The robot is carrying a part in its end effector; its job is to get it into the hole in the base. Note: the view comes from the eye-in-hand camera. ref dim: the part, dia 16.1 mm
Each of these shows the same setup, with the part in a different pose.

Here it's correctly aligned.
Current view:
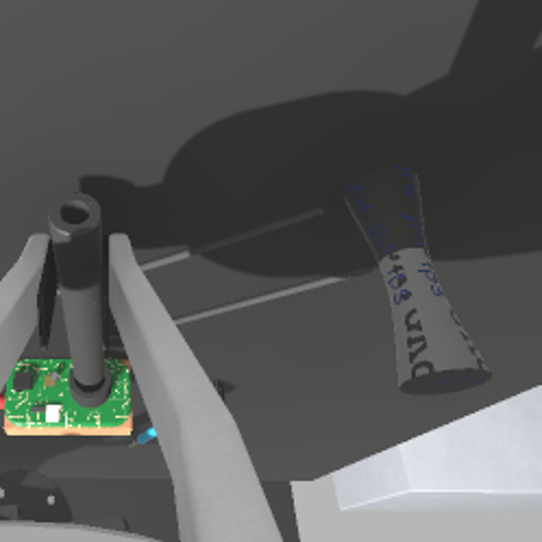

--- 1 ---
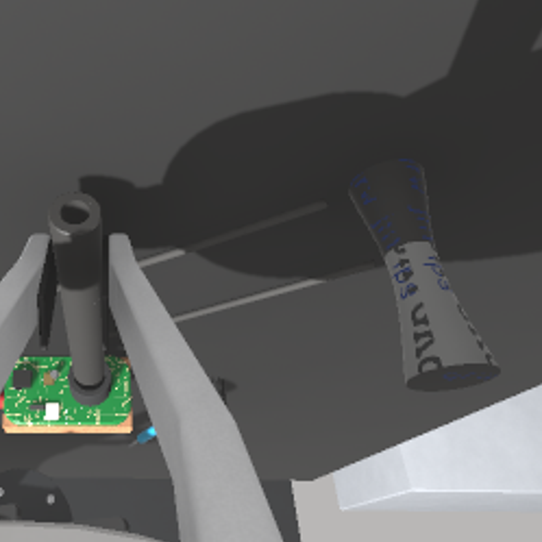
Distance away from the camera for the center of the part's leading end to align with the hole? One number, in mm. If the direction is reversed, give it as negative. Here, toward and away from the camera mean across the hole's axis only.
-0.1

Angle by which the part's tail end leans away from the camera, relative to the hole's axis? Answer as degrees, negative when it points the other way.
0
